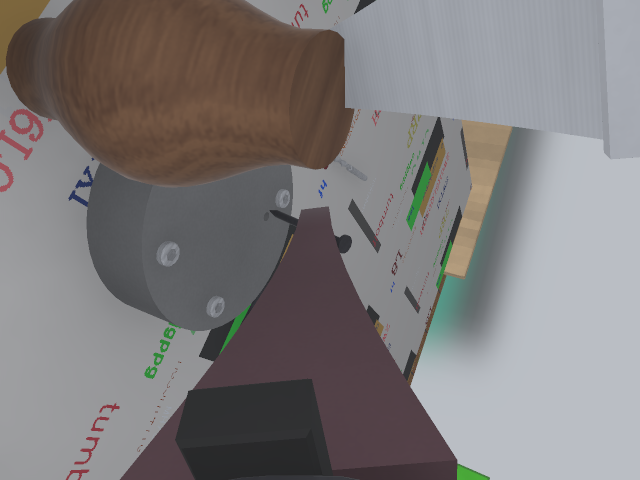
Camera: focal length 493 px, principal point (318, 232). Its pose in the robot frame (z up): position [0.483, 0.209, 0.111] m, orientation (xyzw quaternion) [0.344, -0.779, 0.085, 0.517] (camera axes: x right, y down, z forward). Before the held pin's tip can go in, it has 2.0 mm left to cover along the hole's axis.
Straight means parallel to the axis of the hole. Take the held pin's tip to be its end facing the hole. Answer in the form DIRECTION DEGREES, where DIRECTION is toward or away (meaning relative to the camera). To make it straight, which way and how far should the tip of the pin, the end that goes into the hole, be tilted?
toward 14
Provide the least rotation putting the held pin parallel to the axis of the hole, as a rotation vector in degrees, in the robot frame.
[14, -8, 0]
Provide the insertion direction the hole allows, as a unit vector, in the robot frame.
[0.00, 0.00, -1.00]
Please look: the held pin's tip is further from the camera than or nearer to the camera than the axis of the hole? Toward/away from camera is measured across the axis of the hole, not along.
nearer
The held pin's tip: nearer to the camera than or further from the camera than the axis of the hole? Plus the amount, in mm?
2 mm nearer
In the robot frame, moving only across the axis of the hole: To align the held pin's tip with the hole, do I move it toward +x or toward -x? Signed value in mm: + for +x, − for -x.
-3
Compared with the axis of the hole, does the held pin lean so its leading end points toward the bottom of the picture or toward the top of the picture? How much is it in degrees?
7° up
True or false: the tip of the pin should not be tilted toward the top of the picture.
True
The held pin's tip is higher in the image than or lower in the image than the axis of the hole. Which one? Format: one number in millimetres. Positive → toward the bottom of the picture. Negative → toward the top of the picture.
-2
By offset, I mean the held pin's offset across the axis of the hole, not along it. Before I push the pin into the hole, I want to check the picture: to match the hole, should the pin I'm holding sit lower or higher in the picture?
lower
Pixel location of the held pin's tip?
(269, 210)
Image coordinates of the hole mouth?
(266, 216)
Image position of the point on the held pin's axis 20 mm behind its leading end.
(311, 229)
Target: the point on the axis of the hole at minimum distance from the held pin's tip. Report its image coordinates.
(271, 217)
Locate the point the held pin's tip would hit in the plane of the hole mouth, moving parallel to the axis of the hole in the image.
(264, 209)
